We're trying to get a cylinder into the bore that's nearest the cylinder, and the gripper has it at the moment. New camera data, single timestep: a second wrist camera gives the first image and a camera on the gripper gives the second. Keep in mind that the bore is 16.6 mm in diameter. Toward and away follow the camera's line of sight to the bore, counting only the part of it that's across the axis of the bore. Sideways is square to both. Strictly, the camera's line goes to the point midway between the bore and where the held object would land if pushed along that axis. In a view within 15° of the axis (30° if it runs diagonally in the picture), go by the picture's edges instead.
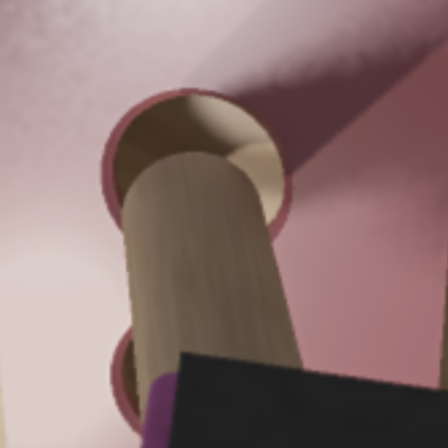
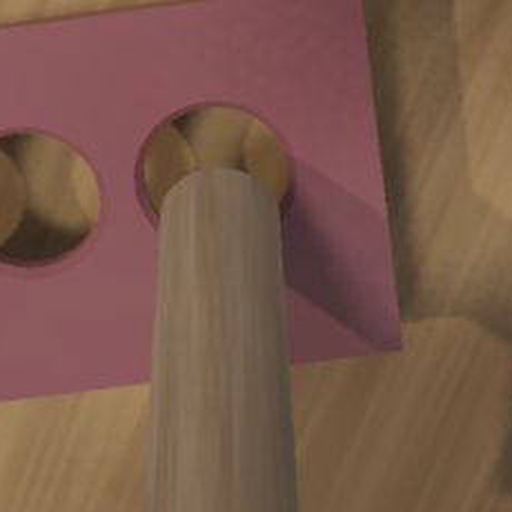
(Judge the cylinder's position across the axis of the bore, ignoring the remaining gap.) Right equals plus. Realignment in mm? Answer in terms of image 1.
-1.0 mm

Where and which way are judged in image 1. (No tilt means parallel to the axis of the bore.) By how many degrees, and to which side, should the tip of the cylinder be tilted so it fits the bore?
13° to the right

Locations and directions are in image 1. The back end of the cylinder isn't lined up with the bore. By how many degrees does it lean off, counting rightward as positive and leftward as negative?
+13°

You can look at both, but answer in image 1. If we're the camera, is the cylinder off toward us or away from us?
toward us

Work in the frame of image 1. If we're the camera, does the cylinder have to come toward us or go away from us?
away from us
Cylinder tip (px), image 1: [192, 219]
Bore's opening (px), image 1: [196, 183]
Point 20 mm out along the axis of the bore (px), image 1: [160, 270]
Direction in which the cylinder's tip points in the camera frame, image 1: [-0.12, -0.59, 0.80]
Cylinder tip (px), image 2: [219, 218]
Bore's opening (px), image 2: [215, 179]
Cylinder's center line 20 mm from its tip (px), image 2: [220, 337]
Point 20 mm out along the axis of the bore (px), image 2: [214, 247]
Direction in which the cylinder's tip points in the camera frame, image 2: [0.00, -0.50, 0.87]
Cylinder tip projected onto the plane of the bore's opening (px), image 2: [219, 188]
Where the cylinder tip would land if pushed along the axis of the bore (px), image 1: [208, 180]
